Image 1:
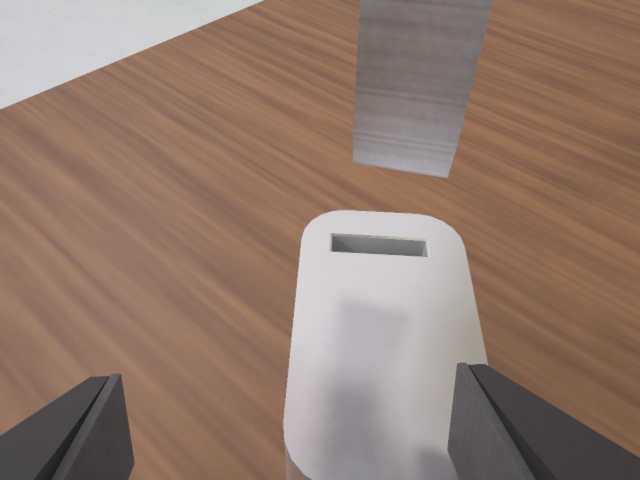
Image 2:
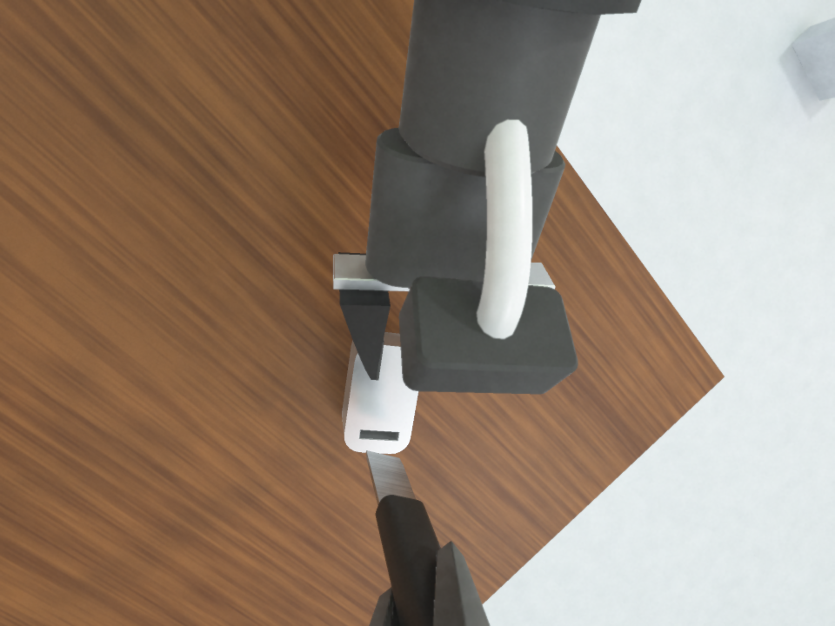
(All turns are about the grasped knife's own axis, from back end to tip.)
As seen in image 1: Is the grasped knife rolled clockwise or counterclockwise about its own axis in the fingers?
counterclockwise
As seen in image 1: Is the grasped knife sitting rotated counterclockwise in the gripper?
yes
